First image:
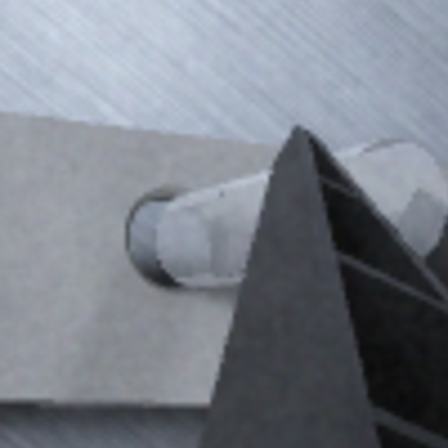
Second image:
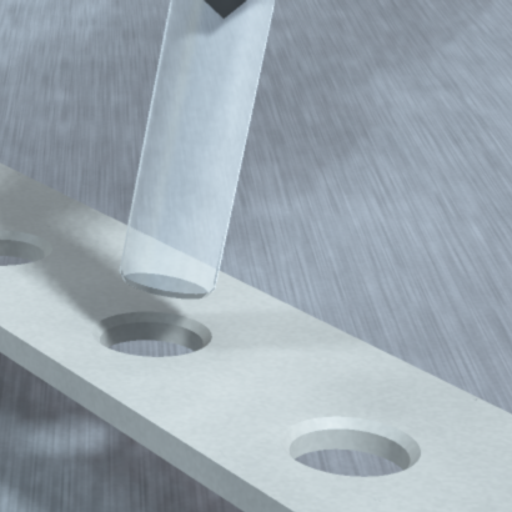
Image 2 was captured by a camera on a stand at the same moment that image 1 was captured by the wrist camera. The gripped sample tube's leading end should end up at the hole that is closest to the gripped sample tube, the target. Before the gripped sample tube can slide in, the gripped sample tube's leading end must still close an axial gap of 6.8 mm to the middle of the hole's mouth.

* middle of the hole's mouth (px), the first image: (177, 239)
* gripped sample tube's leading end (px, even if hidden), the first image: (195, 240)
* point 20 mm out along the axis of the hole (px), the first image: (235, 201)
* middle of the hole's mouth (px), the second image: (151, 333)
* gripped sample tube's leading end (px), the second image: (165, 285)
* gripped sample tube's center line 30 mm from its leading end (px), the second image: (208, 71)
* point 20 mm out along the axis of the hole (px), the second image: (158, 196)
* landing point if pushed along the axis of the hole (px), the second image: (163, 331)
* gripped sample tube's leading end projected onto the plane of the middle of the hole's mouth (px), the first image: (176, 252)
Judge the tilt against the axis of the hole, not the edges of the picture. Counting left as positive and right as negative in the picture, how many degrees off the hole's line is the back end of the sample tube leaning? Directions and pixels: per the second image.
-8°
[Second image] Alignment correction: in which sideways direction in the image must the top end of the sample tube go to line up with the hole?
Left
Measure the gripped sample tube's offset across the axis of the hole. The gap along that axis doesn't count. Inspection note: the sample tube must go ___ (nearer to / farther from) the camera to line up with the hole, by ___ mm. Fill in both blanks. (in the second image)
Nearer to, 1 mm
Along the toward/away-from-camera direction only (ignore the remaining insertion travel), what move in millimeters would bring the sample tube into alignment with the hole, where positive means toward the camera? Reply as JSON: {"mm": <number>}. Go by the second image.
{"mm": 1}
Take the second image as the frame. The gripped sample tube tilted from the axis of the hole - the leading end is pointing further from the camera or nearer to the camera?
nearer
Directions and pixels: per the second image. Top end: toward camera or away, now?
away
